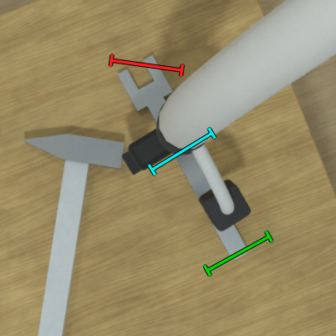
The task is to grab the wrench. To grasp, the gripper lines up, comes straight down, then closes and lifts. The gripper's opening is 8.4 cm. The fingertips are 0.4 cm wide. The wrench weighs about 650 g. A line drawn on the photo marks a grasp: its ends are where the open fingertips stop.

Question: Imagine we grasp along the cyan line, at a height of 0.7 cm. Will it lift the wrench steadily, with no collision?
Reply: Yes.
